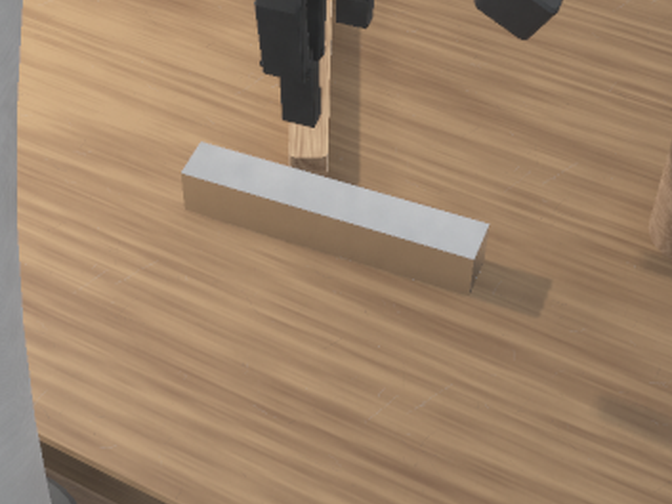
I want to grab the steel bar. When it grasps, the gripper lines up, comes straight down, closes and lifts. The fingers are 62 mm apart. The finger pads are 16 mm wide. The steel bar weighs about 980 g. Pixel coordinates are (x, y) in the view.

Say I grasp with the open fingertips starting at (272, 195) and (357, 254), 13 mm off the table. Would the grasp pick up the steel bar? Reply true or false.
false
